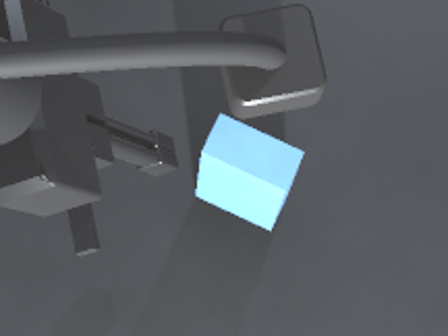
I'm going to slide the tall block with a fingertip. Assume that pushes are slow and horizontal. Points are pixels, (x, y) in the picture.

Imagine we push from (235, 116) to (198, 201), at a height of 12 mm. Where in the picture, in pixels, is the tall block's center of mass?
(246, 175)

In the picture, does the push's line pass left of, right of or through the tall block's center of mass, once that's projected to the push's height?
Left of it

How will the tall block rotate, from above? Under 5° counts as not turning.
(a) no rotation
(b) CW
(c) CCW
c
